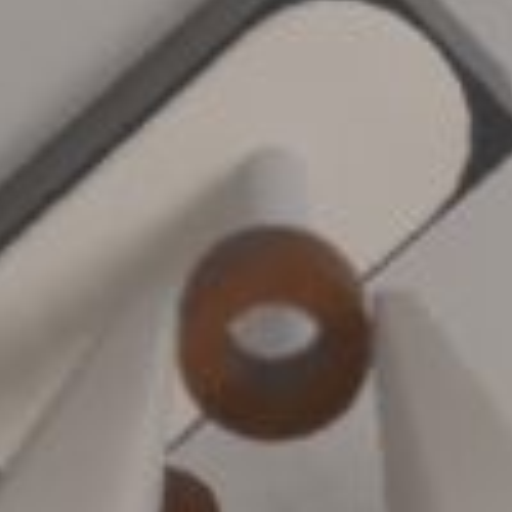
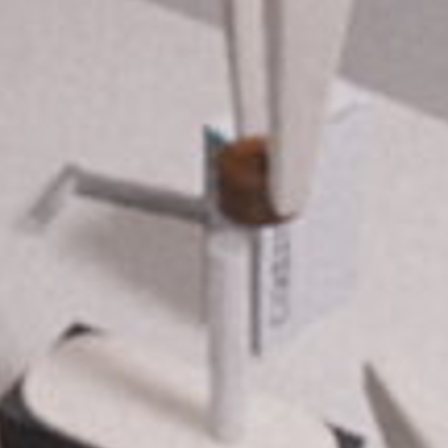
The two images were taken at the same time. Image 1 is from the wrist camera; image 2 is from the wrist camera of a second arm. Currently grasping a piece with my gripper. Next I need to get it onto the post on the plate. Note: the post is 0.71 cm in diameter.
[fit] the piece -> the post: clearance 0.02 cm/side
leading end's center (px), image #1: (273, 312)
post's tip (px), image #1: (276, 345)
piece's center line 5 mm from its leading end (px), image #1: (274, 335)
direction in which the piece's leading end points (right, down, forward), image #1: [-0.02, -0.21, 0.98]
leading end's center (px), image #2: (260, 202)
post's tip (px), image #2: (227, 244)
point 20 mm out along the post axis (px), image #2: (227, 145)
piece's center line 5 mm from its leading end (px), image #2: (260, 177)
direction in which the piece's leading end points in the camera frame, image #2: [0.03, 0.82, 0.58]
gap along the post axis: 7.2 mm
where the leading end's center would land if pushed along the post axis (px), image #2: (259, 236)
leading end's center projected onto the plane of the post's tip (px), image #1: (272, 280)

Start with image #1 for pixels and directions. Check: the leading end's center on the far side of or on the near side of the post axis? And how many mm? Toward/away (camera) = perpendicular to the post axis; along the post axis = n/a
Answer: 5.7 mm to the near side

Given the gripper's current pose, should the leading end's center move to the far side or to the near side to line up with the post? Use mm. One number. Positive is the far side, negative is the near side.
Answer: +5.7
